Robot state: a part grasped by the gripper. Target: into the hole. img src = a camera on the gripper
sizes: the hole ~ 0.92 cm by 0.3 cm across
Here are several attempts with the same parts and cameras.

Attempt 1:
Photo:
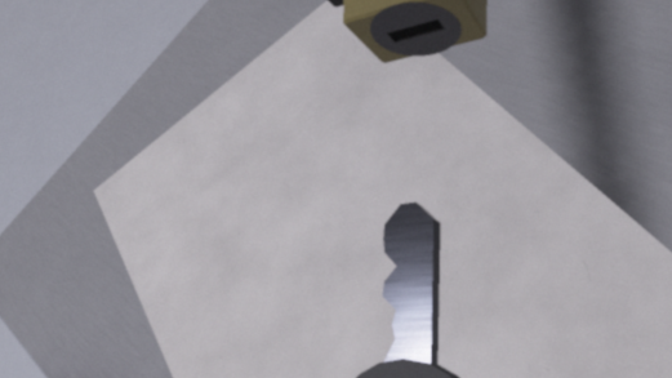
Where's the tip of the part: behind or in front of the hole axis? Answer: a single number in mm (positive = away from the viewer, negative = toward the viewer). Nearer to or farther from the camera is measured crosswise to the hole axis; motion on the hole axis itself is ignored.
0
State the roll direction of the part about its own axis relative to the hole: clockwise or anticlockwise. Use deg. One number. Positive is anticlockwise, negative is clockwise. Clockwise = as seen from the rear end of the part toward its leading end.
0.0
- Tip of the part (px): (411, 205)
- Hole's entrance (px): (415, 31)

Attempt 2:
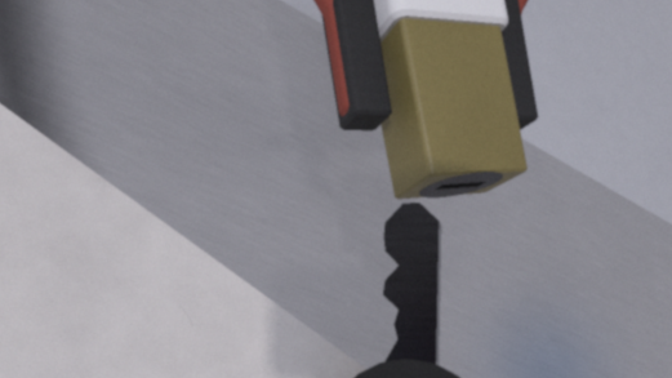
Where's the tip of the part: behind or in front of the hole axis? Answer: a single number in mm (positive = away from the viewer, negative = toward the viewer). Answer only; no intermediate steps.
-11
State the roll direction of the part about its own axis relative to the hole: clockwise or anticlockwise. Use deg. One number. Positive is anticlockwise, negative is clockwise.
38.7
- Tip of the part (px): (412, 205)
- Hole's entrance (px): (460, 185)

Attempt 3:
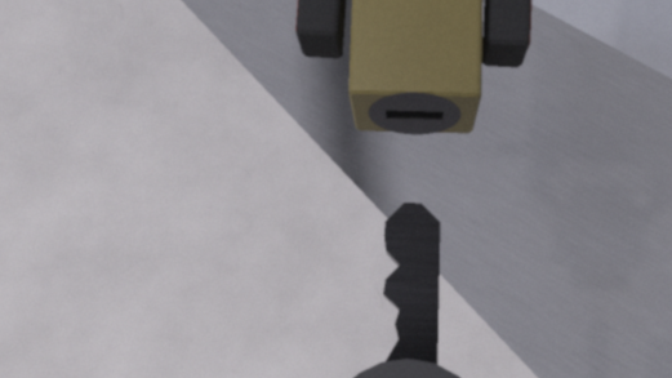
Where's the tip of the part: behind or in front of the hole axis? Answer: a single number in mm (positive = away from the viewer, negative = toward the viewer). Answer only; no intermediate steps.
0
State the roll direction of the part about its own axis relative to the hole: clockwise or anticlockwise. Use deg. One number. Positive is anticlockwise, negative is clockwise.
0.0
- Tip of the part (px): (412, 205)
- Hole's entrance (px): (414, 114)

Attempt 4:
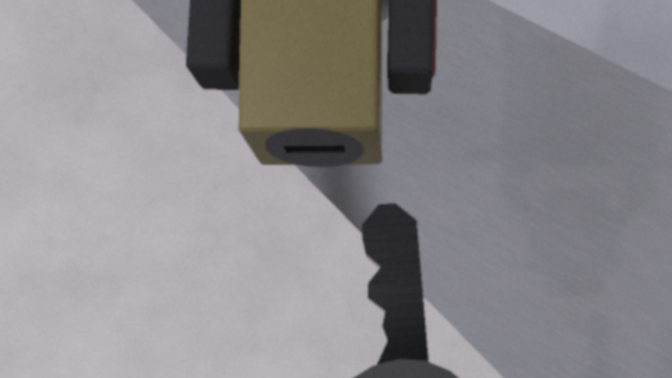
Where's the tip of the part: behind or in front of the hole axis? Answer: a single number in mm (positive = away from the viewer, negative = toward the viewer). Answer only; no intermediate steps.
3
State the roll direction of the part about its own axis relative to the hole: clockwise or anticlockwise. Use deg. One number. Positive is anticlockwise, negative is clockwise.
0.0
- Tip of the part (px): (387, 206)
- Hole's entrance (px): (315, 149)
